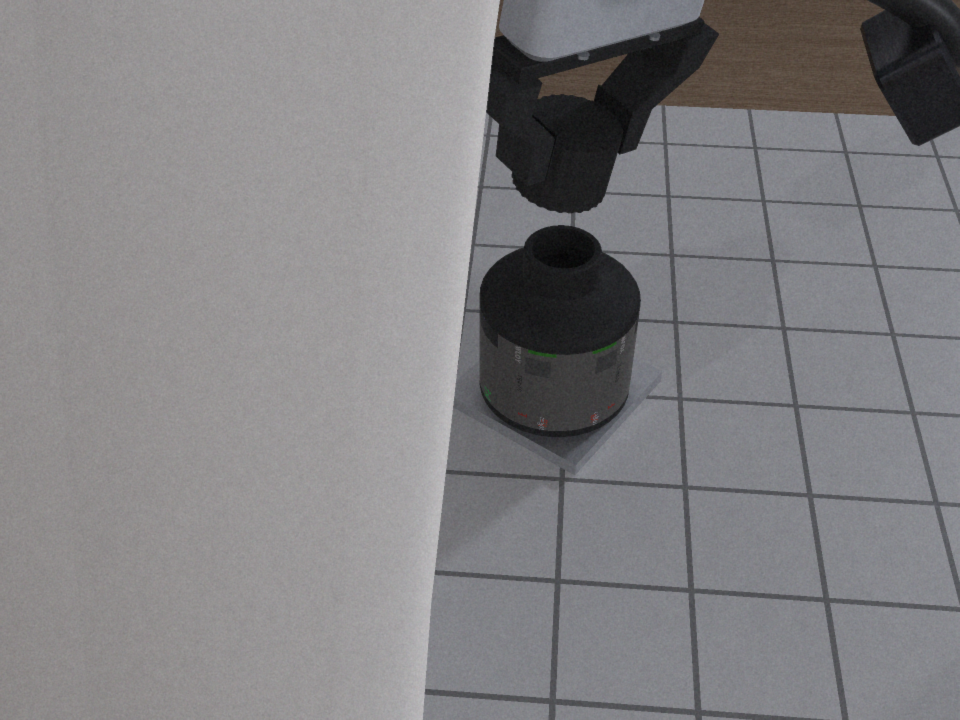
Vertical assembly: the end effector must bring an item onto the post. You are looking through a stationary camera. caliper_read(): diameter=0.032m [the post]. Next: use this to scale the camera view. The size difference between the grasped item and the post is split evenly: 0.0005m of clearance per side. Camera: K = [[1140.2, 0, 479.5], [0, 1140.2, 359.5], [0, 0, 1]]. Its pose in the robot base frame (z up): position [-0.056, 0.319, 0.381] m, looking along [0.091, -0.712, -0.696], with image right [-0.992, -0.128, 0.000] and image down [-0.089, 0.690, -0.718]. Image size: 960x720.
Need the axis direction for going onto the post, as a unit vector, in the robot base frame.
[0.00, 0.00, -1.00]
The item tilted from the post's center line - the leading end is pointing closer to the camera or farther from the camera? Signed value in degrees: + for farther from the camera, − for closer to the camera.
1
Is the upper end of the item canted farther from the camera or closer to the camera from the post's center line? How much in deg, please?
closer, 1 degree
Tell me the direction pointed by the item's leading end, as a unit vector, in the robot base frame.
[0.16, -0.01, -0.99]
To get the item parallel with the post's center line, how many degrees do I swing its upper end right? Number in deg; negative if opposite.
-9
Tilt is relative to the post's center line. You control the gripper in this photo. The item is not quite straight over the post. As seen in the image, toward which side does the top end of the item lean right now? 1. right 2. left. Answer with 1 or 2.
1
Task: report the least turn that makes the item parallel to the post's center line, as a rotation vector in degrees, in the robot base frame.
[0, 9, 0]
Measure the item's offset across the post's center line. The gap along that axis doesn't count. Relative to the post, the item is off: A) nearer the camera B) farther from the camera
B
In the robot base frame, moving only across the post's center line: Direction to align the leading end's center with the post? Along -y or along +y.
+y
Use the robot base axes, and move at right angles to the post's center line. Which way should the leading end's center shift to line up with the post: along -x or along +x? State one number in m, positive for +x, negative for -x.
-0.0035
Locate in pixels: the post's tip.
(562, 248)
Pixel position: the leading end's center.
(558, 183)
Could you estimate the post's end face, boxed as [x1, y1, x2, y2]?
[525, 225, 600, 271]
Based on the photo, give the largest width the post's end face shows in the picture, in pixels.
75 px
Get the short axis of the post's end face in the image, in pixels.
46 px
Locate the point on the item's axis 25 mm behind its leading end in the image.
(572, 130)
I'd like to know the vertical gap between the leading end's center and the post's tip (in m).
0.0293 m
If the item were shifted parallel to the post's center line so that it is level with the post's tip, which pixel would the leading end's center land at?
(555, 241)
